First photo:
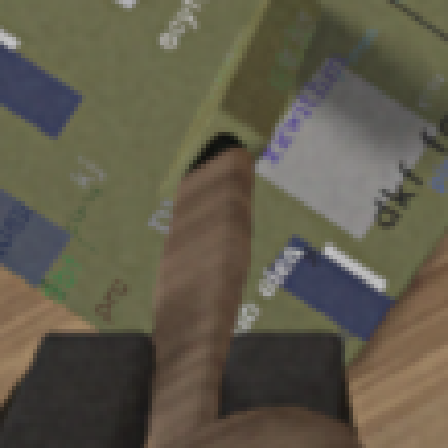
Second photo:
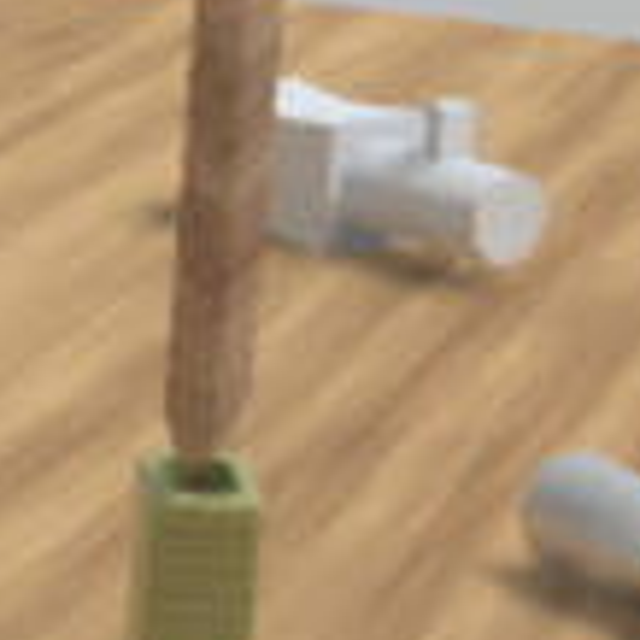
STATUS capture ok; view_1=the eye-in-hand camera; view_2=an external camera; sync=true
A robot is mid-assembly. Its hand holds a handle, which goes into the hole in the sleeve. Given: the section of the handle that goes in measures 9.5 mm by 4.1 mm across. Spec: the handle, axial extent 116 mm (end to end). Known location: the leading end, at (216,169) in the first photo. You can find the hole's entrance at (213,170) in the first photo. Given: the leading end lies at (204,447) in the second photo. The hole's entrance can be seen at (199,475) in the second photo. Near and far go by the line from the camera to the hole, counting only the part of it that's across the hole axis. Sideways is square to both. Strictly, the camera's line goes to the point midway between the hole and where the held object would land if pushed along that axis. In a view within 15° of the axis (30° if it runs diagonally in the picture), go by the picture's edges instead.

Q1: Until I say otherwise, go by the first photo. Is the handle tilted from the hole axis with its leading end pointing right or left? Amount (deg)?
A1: 4 degrees left
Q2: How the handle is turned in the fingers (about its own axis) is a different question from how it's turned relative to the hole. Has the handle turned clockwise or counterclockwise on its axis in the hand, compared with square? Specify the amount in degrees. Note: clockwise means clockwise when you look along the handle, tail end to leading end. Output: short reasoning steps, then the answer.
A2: Across its leading end, its midline runs from (195,181) to (238,156)
Square in the fingers, that would run from (192,169) to (241,168)
So it's rolled about 29° counterclockwise
Final answer: 29 degrees counterclockwise
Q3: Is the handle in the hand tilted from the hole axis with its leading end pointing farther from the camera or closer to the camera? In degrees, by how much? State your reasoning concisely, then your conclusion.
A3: If it were straight, the handle would be seen about 30° from end-on
It's seen about 14° from end-on
Its tail end leans 30 - 14 = 16° closer to the camera, so its leading end points farther from the camera
Final answer: 16 degrees farther
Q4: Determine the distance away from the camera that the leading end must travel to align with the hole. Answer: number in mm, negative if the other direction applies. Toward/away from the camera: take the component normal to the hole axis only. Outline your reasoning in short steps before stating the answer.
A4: The first photo: leading end at (216,169), hole at (213,170)
The second photo: leading end at (204,447), hole at (199,475)
Let g be the gap along the axis, d the offset away from the first photo's camera, and s the offset to the right in the first photo
s ≈ 0.3 mm
In the first photo it looks -0.3 mm out along the axis: 0.49 g + 0.87 d = -0.3
In the second photo it looks 2.0 mm out along the axis: 0.96 g + 0.25 d - 0.08 s = 2.0
Solving: g = 2.6 mm, d = -1.8 mm
Final answer: 1.8
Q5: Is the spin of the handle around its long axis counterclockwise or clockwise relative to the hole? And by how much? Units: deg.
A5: 28 degrees clockwise
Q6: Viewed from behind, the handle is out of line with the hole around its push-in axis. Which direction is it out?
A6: Clockwise
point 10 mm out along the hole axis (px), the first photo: (193,213)
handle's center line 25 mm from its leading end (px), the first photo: (208,234)
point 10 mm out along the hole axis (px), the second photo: (209,339)
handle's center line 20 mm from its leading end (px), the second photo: (224,199)
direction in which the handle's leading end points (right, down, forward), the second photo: [-0.08, 0.87, 0.49]
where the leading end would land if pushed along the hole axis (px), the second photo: (201,481)
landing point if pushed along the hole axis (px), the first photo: (221,158)
